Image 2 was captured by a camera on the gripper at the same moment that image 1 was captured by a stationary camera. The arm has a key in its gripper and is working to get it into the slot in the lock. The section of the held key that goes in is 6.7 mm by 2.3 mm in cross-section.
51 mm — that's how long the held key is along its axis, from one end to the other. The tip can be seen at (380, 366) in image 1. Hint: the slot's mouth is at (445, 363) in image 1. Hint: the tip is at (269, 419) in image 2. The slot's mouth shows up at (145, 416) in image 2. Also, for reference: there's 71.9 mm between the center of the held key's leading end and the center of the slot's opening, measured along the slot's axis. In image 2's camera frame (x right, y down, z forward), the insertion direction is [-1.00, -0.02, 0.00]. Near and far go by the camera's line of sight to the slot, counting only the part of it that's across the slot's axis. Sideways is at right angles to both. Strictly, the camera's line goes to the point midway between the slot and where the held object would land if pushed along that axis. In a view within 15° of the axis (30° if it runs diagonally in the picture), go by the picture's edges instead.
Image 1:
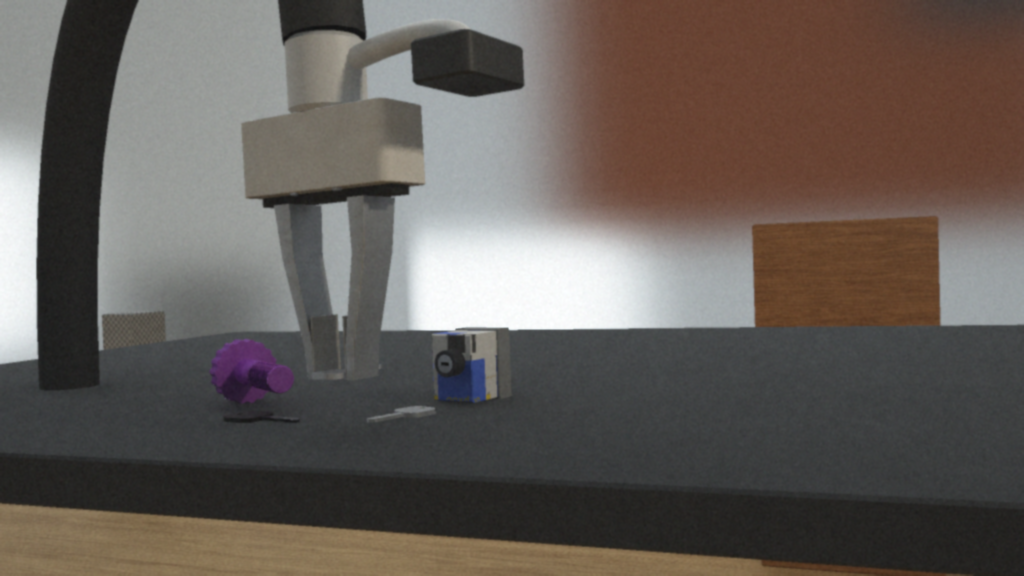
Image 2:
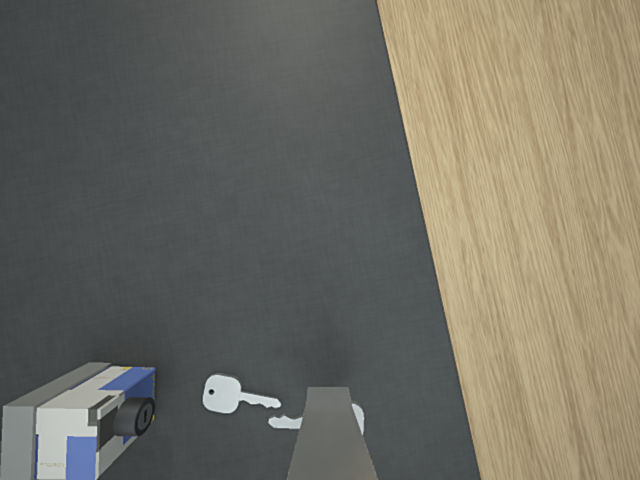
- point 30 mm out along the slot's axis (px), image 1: (417, 369)
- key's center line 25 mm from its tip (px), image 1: (352, 371)
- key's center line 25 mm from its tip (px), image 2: (314, 421)
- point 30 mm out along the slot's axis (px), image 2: (197, 417)
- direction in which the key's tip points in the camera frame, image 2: [-1.00, -0.04, 0.00]
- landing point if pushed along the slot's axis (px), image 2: (137, 417)
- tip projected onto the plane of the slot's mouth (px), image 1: (448, 354)

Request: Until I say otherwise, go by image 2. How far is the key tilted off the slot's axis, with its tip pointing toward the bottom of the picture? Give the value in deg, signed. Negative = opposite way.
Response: -1

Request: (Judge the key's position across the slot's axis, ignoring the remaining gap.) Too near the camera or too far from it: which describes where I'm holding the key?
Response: Too near the camera.

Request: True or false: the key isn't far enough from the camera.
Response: True

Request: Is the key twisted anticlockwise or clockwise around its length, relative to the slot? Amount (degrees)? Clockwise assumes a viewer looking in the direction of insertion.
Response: anticlockwise, 1°

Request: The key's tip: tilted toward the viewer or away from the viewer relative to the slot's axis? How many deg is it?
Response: toward, 1°

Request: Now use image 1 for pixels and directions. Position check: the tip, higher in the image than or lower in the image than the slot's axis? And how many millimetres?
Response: higher, 6.0 mm

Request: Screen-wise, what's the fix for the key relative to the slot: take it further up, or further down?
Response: Take it further down on the screen.
